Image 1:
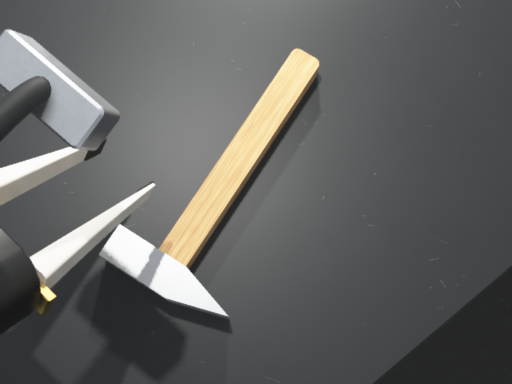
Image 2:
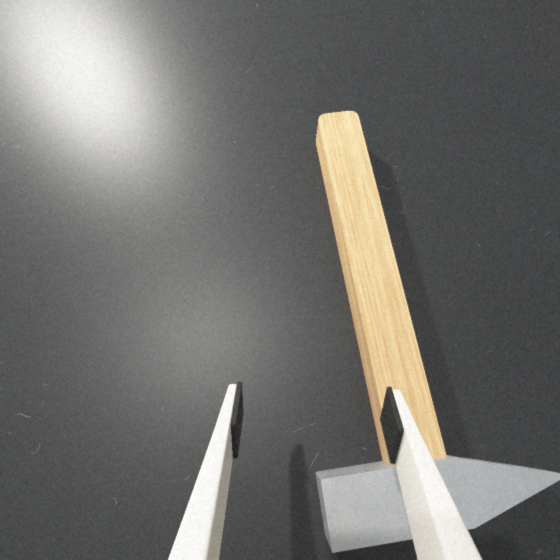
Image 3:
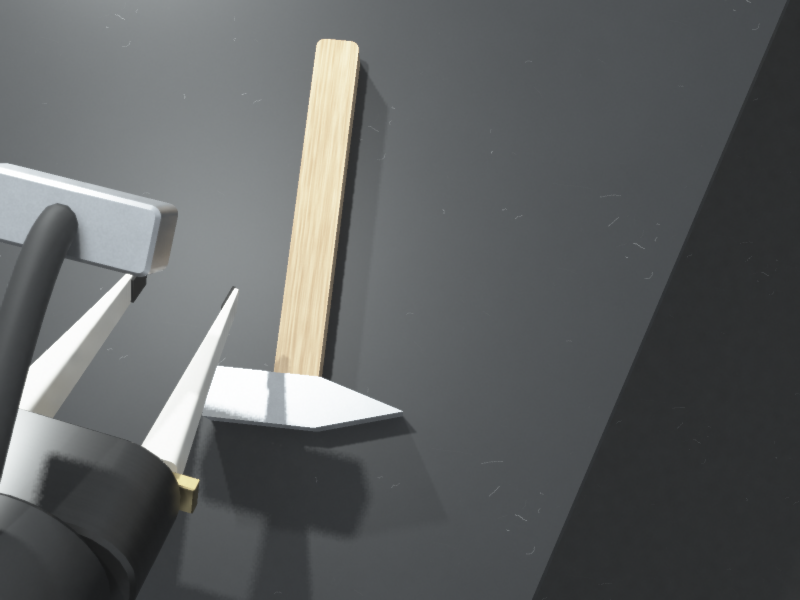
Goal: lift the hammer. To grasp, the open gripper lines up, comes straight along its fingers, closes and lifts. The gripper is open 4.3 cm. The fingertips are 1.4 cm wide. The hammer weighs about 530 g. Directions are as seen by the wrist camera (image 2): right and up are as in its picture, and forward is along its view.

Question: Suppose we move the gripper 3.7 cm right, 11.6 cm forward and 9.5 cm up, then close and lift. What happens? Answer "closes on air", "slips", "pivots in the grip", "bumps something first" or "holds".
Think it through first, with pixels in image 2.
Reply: Open fingertips: (322, 181) and (394, 183)
Their height above the table: 1.1 cm
Way in: clear.
The fingers overlap it by 2.4 cm from their tips.
Width at the pads: 2.7 cm
Once gripped, the pads press on it about 10° from head-on.
Weight: about 530 g
Center of mass: (409, 463)
That's more twist than the pads can resist.
Answer: pivots in the grip

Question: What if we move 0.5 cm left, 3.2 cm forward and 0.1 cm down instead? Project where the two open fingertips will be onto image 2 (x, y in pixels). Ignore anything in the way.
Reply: (237, 377) and (349, 380)

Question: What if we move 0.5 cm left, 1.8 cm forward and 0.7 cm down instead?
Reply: (233, 402) and (355, 406)
